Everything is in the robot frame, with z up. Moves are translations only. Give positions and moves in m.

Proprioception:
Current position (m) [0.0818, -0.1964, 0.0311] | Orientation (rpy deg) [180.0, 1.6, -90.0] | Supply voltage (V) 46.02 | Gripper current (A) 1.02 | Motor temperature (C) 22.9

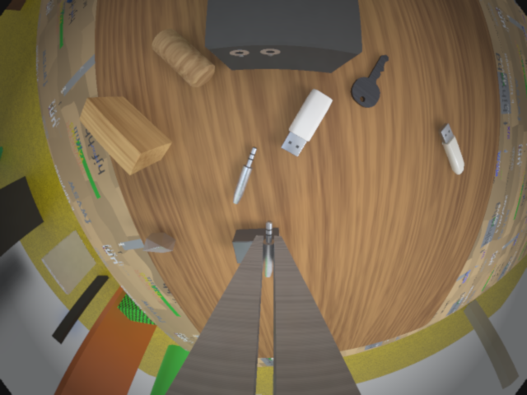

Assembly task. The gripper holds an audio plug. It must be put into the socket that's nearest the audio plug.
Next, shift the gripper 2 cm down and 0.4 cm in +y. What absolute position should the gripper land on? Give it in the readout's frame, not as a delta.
[0.0818, -0.1924, 0.0111]
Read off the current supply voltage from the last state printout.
46.02 V
